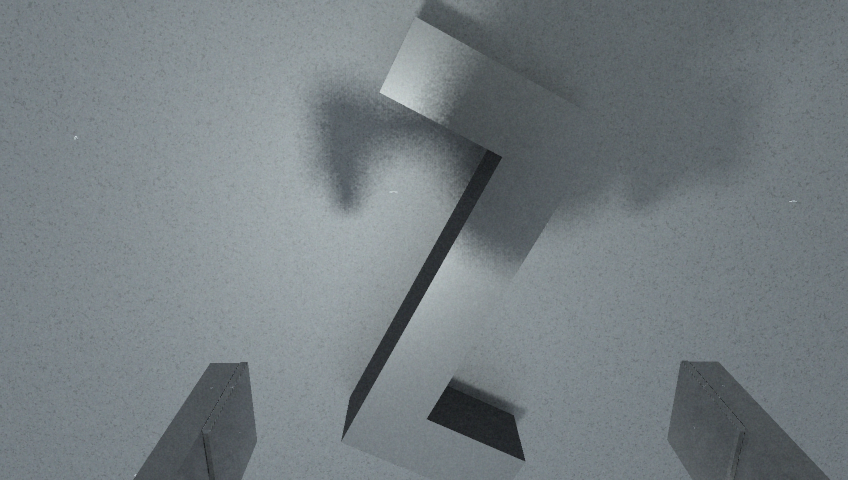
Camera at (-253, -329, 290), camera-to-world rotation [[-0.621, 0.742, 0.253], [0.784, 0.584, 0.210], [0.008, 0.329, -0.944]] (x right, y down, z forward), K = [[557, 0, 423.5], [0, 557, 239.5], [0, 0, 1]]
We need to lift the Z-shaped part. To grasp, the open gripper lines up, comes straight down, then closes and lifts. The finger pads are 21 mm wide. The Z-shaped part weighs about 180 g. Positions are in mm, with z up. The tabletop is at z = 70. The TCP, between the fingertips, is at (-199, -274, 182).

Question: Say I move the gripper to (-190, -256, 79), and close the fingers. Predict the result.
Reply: It's held firmly, and lifts cleanly.

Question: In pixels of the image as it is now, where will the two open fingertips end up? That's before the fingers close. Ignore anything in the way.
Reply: (348, 289) and (579, 289)

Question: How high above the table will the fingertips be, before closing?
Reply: 9 mm

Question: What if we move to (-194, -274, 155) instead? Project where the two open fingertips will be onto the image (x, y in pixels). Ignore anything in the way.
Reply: (270, 356) and (616, 355)

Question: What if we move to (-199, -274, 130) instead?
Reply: (299, 302) and (602, 302)
